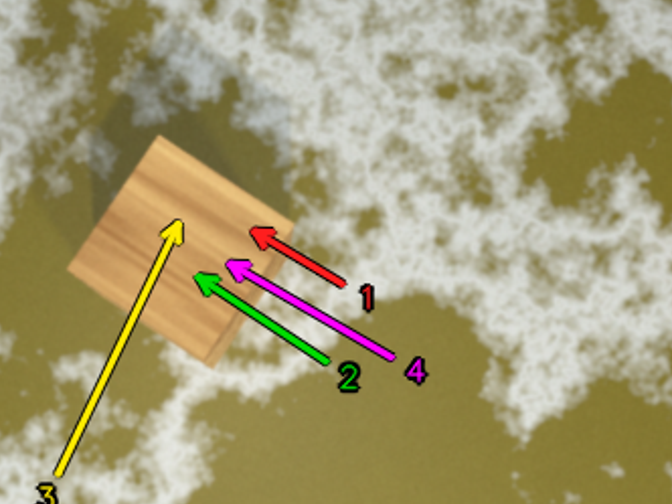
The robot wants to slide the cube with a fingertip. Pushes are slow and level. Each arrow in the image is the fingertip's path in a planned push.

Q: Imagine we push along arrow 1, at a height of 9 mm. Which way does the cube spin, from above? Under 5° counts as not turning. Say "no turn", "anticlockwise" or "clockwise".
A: anticlockwise
